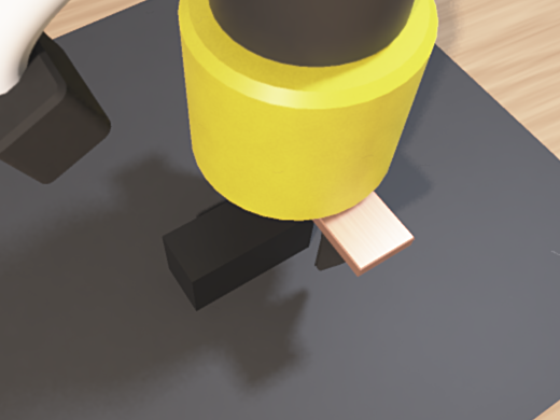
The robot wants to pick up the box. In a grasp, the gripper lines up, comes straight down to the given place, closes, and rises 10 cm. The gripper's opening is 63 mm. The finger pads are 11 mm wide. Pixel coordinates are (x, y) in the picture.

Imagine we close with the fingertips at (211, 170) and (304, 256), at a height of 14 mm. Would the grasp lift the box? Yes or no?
Yes
